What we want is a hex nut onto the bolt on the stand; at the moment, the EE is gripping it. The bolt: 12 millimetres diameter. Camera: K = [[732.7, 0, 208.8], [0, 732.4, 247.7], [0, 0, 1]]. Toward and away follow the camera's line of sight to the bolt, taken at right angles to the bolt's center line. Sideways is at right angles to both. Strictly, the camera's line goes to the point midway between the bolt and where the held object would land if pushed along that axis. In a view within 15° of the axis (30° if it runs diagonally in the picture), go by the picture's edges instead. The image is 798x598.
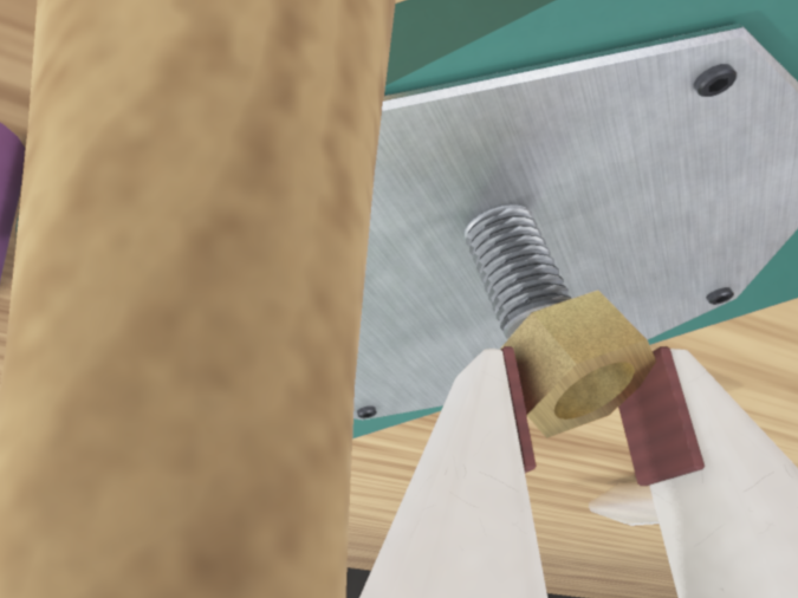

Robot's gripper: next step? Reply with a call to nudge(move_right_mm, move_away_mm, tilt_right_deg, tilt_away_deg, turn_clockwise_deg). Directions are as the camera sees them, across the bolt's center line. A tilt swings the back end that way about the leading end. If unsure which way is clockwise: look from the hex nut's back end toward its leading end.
nudge(-0.4, 0.6, -15, 5, 0)
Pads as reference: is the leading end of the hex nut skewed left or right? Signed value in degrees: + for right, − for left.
-17
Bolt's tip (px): [541, 325]
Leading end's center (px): [550, 340]
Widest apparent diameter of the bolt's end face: 77 px
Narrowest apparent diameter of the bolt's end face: 28 px
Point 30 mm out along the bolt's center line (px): [625, 518]
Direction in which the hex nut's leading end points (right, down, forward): [-0.30, -0.65, 0.70]
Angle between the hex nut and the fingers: 27 degrees
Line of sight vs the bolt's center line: 67 degrees
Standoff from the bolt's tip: 3 mm
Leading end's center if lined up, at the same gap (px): [548, 342]
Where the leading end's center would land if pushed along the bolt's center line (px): [543, 323]
